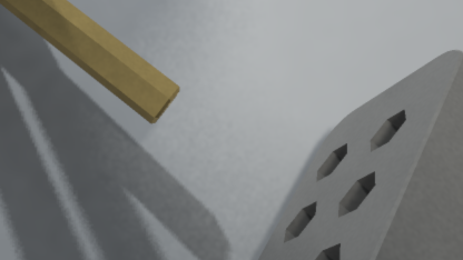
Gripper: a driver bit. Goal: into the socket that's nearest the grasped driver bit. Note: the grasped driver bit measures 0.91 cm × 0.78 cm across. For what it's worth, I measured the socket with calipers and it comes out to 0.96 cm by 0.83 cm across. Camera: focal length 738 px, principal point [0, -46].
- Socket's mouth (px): [300, 222]
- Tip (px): [167, 107]
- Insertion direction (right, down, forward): [0.75, 0.62, -0.23]
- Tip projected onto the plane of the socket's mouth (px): [302, 219]
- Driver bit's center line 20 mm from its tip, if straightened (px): [84, 38]

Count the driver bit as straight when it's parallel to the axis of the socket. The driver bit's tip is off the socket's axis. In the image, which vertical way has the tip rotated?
Up

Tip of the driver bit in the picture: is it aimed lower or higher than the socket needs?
higher

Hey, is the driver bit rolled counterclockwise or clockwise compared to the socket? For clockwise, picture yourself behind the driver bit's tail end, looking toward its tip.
Clockwise

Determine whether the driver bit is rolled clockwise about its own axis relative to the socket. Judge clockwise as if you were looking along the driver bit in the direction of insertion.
Yes

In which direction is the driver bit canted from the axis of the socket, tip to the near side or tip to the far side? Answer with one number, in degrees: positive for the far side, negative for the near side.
-6
